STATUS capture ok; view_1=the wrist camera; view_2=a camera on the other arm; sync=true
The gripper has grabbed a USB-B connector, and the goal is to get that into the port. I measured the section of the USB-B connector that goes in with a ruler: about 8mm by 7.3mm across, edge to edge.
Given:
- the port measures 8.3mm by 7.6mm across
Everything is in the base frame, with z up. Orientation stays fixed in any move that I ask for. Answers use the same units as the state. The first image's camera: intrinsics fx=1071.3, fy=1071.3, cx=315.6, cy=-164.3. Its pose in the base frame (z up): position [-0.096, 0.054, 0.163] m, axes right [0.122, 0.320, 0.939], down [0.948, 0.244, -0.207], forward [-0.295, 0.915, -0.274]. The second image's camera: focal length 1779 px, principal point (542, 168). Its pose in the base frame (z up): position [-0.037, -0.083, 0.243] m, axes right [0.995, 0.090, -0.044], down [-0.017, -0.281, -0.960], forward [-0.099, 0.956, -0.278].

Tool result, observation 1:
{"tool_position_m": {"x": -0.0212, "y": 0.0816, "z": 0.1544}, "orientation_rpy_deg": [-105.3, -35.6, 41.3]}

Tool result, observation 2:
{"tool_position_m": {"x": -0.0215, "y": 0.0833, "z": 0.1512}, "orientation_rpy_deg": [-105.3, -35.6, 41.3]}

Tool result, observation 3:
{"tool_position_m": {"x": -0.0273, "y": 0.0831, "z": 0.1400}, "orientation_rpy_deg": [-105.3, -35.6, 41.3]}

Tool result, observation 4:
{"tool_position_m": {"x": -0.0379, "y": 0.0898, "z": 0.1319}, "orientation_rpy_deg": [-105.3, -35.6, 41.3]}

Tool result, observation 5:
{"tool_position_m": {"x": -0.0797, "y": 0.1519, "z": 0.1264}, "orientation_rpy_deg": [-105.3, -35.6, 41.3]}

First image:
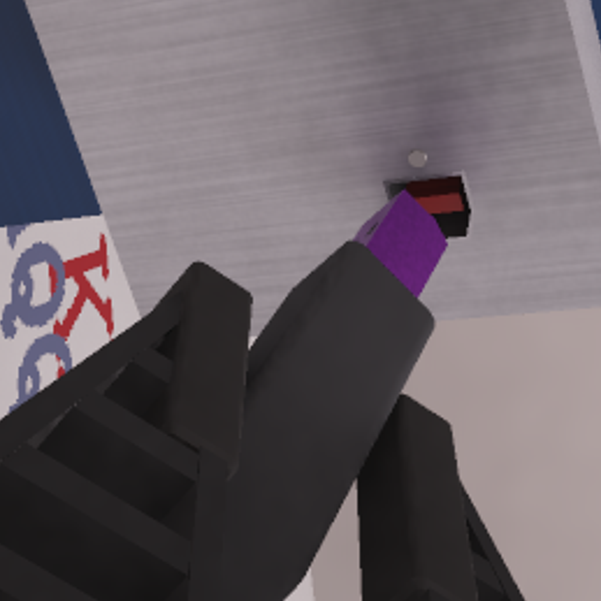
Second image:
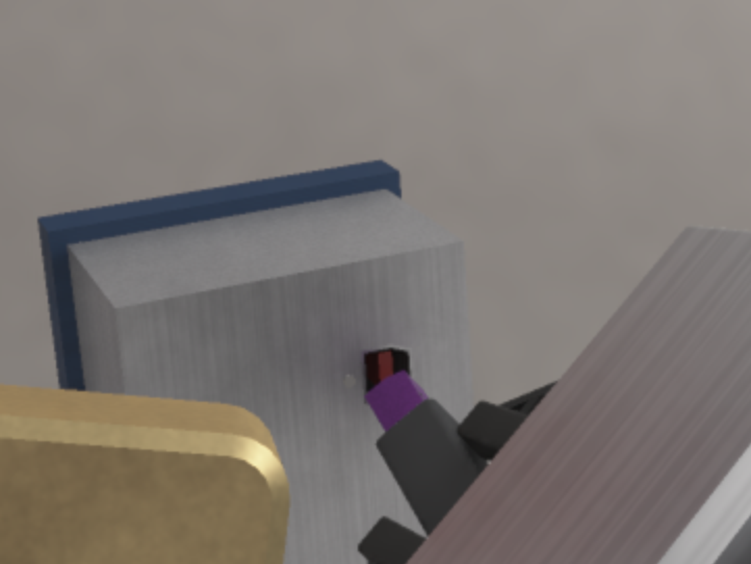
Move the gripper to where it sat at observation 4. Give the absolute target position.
{"x": -0.0379, "y": 0.0898, "z": 0.1319}
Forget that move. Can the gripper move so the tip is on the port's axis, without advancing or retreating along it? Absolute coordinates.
{"x": -0.0794, "y": 0.1521, "z": 0.1285}
